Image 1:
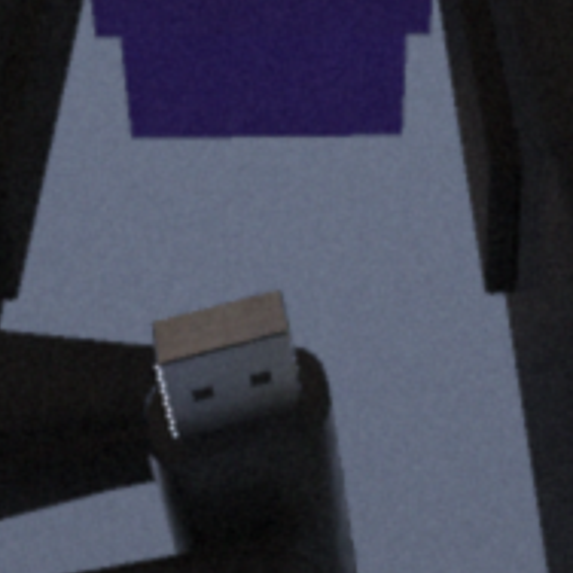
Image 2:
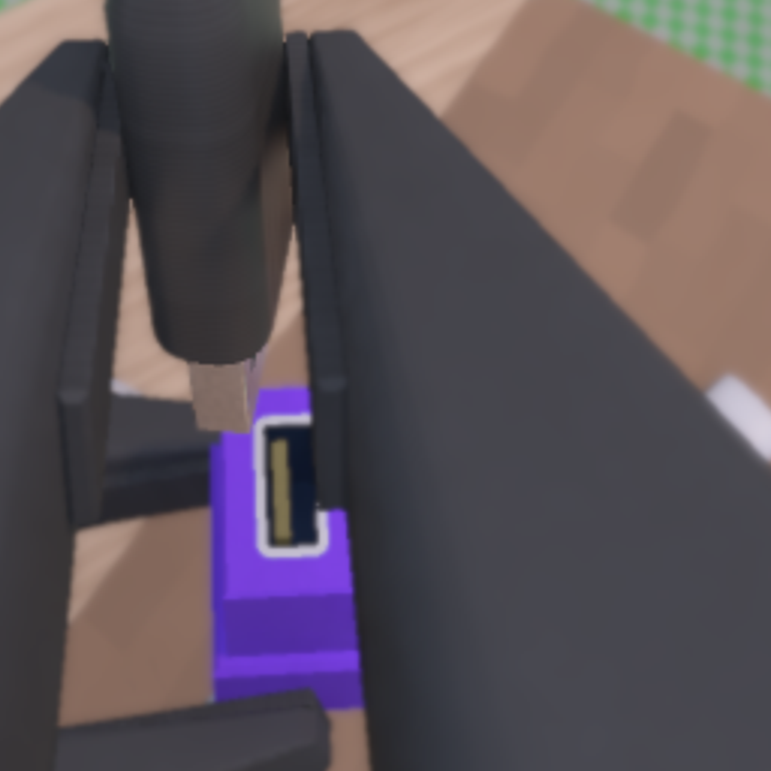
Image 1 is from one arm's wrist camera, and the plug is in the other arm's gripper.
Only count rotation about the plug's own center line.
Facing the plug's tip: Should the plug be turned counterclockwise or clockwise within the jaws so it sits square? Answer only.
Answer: clockwise

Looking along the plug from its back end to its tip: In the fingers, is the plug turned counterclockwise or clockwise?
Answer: clockwise

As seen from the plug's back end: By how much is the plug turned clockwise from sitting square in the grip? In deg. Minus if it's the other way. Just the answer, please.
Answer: +12
